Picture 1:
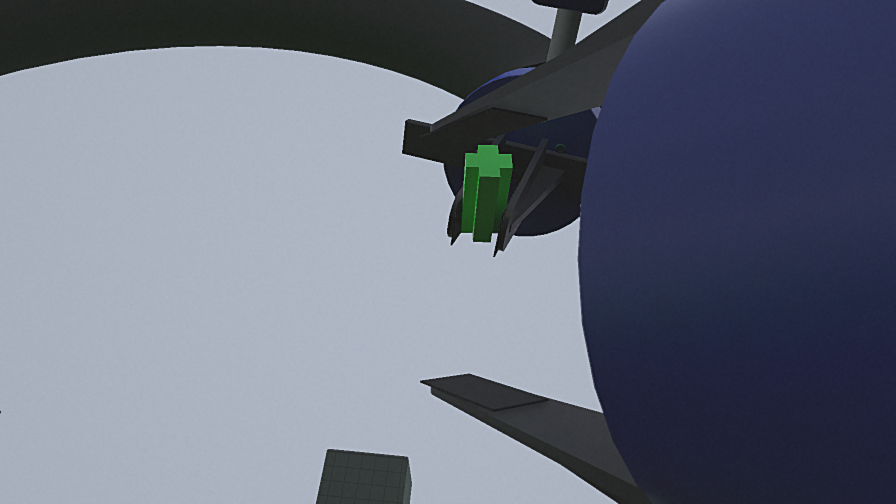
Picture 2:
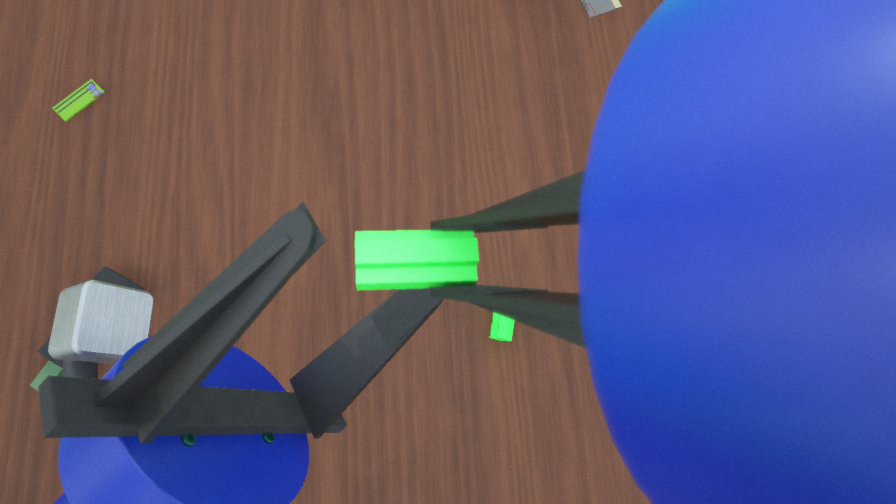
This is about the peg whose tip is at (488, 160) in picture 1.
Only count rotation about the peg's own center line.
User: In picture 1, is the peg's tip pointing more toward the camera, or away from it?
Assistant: Toward
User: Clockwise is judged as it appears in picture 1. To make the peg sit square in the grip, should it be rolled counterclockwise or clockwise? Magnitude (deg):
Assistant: 18.5° clockwise
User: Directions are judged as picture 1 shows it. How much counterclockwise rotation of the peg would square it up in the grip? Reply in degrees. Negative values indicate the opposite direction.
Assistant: -18.5
